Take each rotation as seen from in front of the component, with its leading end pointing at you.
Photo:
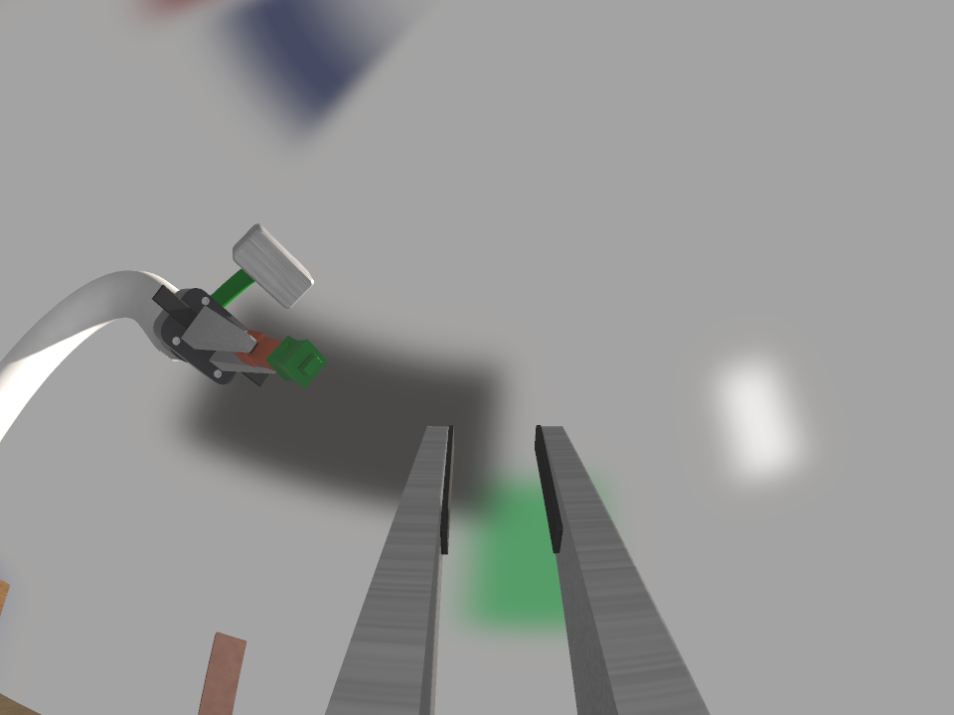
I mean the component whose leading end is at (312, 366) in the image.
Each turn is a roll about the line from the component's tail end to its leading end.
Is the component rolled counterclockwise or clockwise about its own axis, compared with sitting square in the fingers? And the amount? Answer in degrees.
8 degrees clockwise
